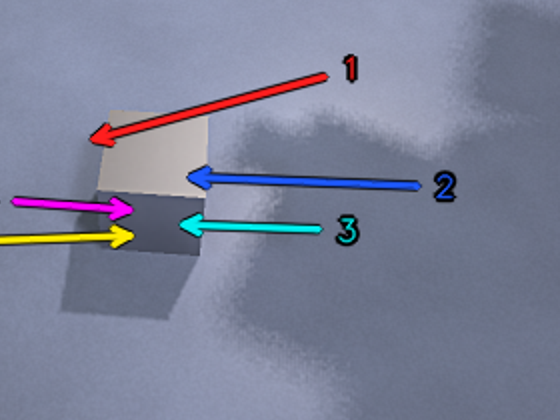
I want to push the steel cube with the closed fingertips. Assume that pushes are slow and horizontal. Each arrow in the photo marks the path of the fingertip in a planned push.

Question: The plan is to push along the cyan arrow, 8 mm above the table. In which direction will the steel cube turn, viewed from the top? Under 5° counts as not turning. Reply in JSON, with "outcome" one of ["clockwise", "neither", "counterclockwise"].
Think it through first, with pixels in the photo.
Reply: The push goes from (318, 229) to (183, 224).
In the photo, it goes mostly left.
The center of mass is at (154, 182). Projected to the push's height, it's at (154, 192).
The push's line passes below the center of mass.
Pushing left, below the center of mass, turns it clockwise.
Answer: {"outcome": "clockwise"}
